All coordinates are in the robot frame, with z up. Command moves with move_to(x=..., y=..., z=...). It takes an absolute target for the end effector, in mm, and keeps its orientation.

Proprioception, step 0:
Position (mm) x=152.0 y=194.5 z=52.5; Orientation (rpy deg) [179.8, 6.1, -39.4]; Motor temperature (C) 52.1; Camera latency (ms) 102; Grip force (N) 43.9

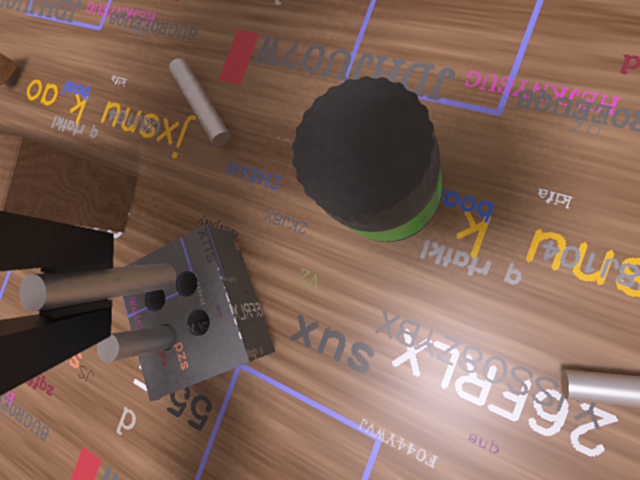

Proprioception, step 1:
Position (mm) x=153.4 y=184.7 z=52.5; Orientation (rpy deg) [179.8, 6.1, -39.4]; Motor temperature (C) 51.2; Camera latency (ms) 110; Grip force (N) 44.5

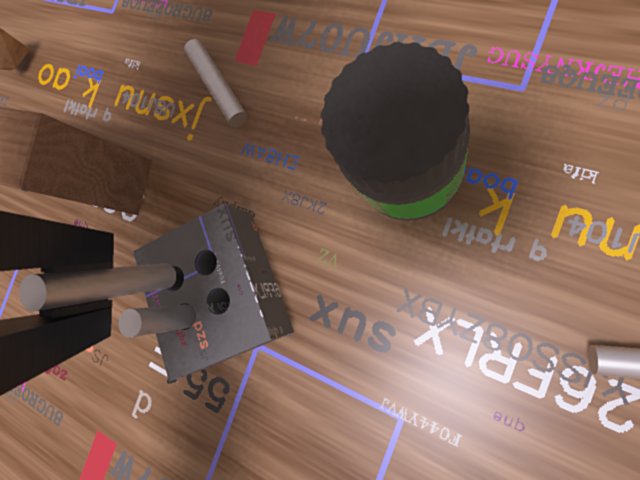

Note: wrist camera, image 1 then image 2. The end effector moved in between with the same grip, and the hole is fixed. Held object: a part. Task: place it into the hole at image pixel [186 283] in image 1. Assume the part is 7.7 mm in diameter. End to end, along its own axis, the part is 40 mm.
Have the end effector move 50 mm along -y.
move_to(x=153.4, y=134.7, z=52.5)
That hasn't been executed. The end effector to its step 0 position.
move_to(x=152.0, y=194.5, z=52.5)
